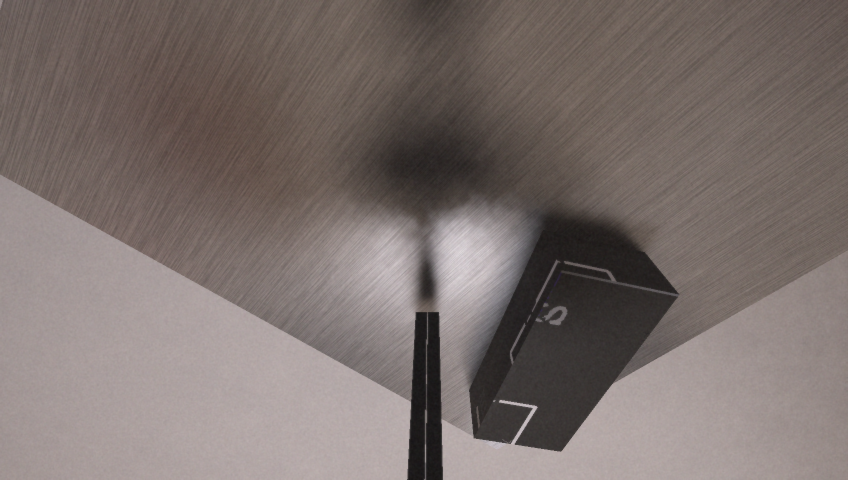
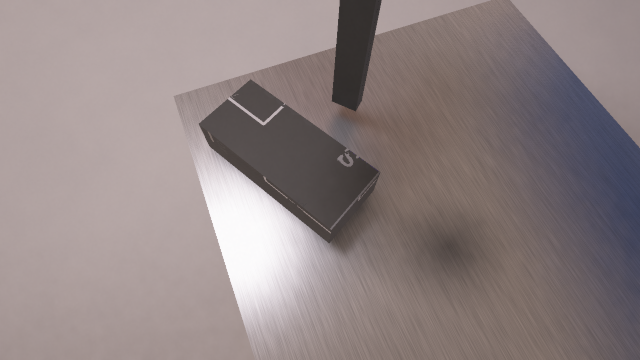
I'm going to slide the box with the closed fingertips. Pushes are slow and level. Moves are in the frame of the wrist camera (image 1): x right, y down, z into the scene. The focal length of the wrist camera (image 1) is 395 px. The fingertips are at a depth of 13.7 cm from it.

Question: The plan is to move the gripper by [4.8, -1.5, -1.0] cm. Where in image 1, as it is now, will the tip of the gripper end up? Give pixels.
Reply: [576, 286]

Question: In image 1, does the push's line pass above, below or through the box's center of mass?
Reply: Above it

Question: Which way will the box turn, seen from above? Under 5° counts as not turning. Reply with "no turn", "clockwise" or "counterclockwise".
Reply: clockwise
